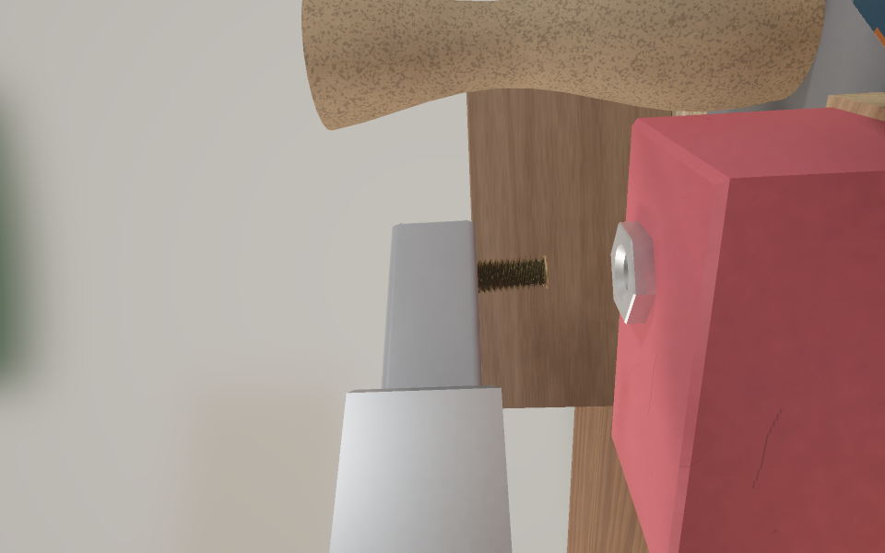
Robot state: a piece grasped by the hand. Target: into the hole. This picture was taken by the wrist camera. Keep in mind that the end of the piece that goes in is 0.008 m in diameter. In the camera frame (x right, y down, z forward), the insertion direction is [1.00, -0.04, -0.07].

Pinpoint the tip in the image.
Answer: (547, 271)
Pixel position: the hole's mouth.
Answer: (621, 272)
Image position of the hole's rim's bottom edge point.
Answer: (622, 293)
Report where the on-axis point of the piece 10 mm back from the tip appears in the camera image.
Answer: (503, 274)
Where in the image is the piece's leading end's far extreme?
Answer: (547, 271)
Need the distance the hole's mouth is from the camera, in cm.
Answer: 13.8 cm
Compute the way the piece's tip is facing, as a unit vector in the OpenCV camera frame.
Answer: [0.98, -0.07, -0.17]
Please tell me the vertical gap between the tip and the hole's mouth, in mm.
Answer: 16.3 mm
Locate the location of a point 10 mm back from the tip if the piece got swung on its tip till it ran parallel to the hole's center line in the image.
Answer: (503, 273)
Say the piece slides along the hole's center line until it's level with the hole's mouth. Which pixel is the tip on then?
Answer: (620, 269)
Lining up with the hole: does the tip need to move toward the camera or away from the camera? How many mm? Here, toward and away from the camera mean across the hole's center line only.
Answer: Toward, 0.7 mm
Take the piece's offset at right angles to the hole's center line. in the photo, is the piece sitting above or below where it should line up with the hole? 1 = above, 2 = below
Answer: 1
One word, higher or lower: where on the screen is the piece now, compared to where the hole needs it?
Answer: higher
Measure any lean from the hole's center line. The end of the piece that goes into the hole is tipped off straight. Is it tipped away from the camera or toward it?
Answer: toward
